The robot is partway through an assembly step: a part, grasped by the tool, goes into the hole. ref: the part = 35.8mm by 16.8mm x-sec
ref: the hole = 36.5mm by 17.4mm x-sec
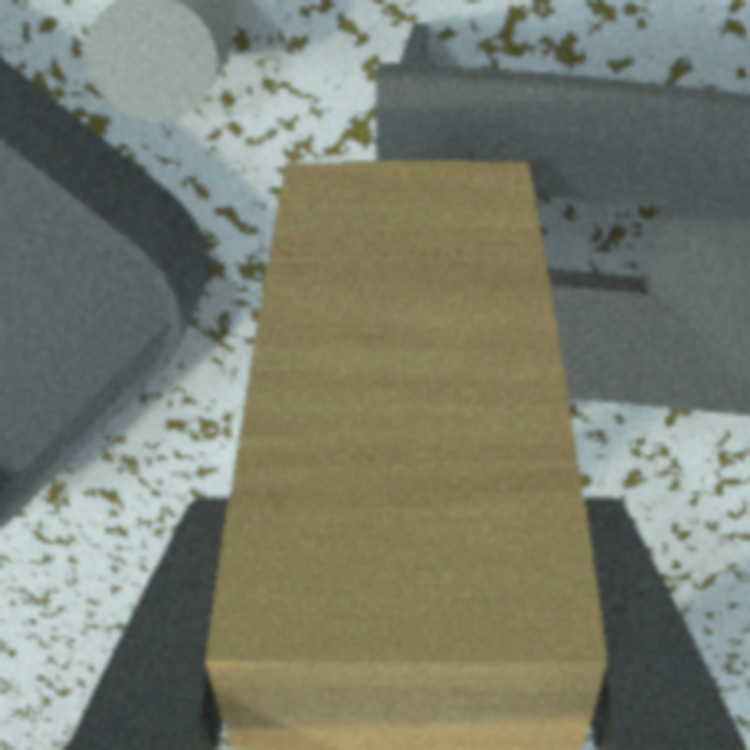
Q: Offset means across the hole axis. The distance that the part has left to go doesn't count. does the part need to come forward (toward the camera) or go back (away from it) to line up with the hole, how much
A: back, 9.9 mm
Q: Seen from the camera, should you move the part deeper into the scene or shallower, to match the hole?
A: Deeper
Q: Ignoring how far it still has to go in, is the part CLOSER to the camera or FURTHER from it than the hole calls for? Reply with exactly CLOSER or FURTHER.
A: CLOSER
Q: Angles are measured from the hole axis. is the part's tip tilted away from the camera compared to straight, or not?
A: no
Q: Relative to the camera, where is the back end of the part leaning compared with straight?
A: Away from the camera
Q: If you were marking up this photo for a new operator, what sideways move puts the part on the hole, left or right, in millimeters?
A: Right, 22.9 mm
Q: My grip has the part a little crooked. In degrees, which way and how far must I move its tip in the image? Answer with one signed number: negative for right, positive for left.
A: -7°
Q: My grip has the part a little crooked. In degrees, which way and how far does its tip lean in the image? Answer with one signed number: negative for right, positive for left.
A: 7°
